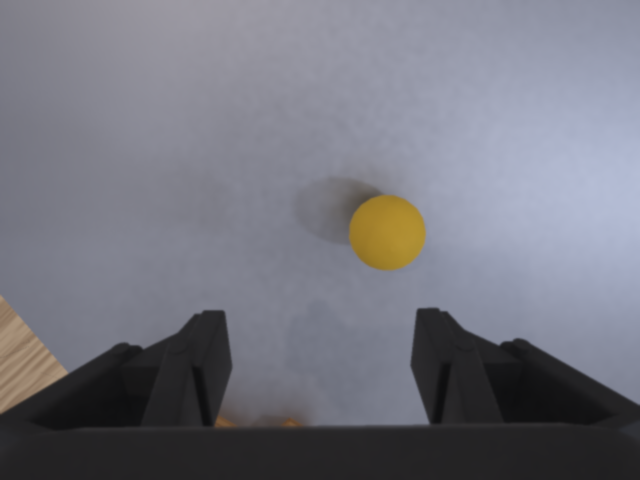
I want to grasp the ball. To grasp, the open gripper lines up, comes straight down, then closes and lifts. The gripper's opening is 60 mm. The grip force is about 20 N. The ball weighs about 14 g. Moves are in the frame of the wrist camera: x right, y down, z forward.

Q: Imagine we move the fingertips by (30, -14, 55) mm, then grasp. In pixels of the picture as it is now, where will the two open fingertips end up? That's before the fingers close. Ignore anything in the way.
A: (320, 279) and (444, 278)

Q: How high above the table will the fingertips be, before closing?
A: 21 mm

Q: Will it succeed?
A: No.

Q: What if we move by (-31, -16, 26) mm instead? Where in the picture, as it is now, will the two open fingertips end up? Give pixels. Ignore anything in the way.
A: (169, 280) and (318, 279)

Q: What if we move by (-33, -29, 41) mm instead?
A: (179, 247) and (314, 246)

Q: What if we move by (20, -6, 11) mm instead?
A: (292, 314) and (460, 313)

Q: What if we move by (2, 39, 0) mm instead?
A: (234, 458) and (417, 456)

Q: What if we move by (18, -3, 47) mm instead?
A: (295, 304) and (426, 303)

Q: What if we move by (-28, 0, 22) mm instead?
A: (172, 324) and (326, 322)

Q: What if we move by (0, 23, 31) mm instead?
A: (248, 375) and (393, 373)

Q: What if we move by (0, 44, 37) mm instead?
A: (251, 418) and (390, 417)
